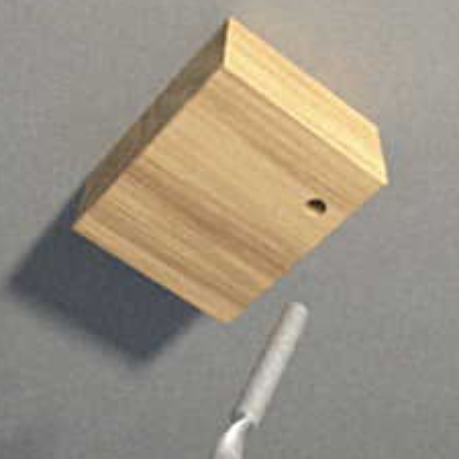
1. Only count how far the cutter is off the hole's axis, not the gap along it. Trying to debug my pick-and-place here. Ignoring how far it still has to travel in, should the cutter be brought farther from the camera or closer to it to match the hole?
Farther
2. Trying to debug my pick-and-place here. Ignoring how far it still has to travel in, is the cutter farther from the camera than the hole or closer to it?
Closer
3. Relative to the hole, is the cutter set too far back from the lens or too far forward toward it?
Too far forward toward the lens, 5.4 mm.
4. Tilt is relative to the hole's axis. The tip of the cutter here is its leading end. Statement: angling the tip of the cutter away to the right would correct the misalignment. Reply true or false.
false
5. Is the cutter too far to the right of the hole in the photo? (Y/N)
N
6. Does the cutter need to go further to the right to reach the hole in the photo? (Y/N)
Y
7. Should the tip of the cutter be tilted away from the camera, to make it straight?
No
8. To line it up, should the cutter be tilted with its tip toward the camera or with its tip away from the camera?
Tilt it 7° with its tip toward the camera.
